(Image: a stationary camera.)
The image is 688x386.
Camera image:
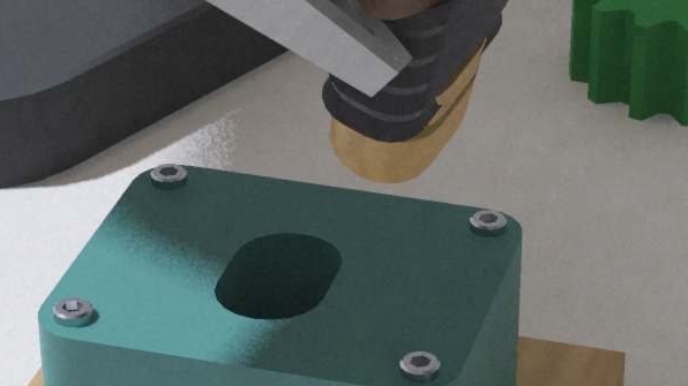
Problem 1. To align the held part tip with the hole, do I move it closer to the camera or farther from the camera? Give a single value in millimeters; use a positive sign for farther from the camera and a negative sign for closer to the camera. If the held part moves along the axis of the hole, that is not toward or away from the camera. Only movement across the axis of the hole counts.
6
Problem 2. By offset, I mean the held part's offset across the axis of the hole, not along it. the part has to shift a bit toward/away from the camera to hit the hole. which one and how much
away, 6 mm
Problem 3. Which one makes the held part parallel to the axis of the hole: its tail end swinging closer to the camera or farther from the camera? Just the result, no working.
Farther
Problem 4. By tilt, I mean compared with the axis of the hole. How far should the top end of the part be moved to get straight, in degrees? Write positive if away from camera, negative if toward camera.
+21°
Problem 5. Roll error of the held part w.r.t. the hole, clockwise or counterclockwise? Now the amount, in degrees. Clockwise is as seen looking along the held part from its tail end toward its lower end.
Clockwise, 12°
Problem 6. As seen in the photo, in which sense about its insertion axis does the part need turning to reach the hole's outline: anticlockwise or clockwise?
anticlockwise
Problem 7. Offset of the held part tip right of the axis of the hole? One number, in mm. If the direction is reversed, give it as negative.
17
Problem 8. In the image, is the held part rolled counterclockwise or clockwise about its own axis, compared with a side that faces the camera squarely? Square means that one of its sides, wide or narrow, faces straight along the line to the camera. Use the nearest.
Clockwise
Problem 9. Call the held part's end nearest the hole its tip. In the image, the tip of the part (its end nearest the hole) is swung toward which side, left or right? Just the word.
left
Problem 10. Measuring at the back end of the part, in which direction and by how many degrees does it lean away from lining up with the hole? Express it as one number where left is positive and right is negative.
-8°
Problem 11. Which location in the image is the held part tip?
[396, 125]
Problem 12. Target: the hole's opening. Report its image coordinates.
[279, 275]
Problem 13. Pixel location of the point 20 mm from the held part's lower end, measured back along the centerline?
[420, 29]
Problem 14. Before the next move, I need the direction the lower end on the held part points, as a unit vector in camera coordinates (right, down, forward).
[-0.18, 0.58, 0.79]
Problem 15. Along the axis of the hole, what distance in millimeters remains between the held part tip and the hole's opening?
28 mm
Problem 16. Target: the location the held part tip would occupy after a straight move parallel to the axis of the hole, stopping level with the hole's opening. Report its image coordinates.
[395, 295]
